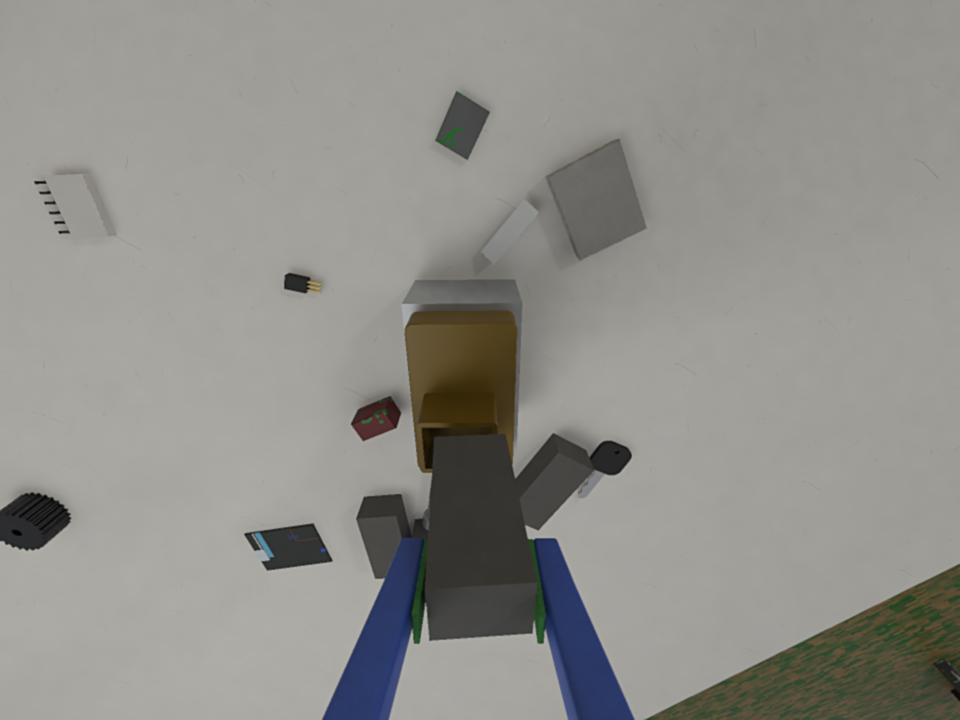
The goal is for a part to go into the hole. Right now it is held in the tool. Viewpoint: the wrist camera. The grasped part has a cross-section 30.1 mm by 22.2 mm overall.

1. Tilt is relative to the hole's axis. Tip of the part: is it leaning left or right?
Left.
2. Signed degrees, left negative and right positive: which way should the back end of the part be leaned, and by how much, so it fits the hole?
-4°
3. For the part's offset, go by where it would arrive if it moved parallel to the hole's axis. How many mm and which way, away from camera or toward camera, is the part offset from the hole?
2.9 mm toward the camera.
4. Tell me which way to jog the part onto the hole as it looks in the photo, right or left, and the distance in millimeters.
Left, 5.9 millimeters
